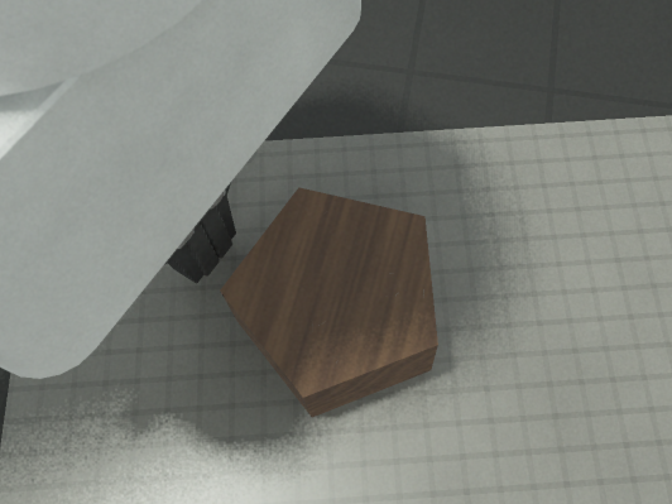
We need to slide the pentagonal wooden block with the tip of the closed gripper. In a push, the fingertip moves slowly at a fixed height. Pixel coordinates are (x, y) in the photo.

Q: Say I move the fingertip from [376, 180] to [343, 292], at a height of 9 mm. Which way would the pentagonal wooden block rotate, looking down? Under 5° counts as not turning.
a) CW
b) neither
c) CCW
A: b
